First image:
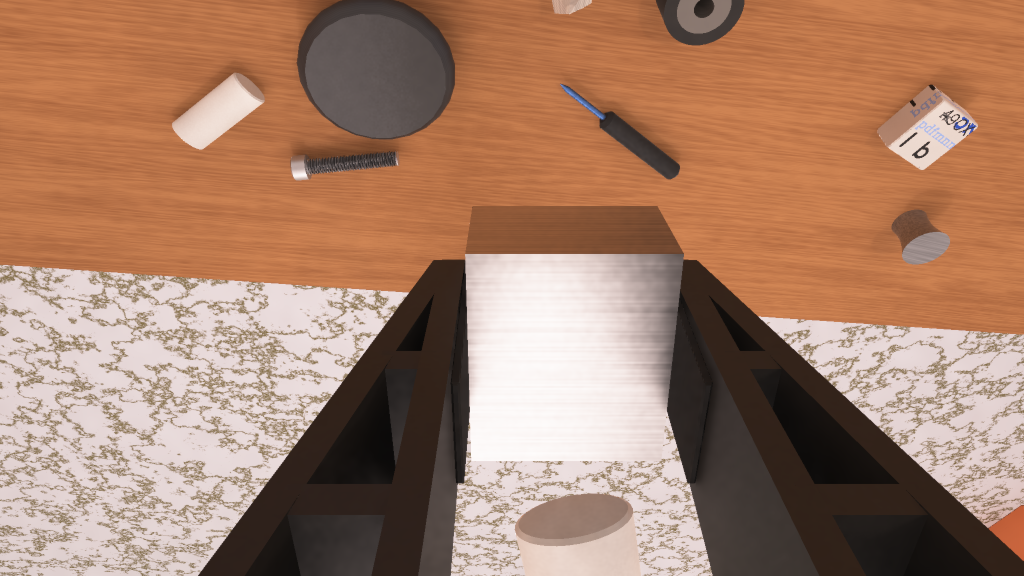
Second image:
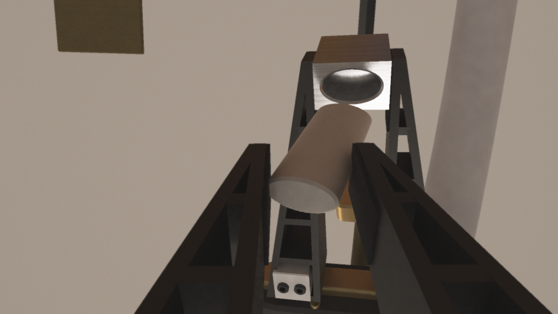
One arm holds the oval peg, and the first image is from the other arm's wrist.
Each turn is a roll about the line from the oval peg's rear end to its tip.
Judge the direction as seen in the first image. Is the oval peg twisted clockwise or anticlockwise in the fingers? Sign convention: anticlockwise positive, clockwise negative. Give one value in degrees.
-0.4
